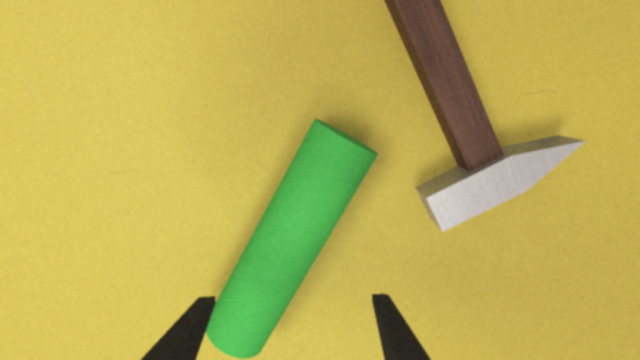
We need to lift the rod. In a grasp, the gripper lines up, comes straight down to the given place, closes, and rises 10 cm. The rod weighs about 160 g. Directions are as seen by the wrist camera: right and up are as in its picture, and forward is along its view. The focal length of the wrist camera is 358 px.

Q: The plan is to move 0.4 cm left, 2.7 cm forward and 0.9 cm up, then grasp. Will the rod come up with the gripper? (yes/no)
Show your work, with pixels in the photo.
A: Open fingertips: (222, 263) and (356, 262)
Their height above the table: 4.6 cm
Way in: clear.
Between the pads: nothing. They close 0.7 cm short of it.
Answer: no
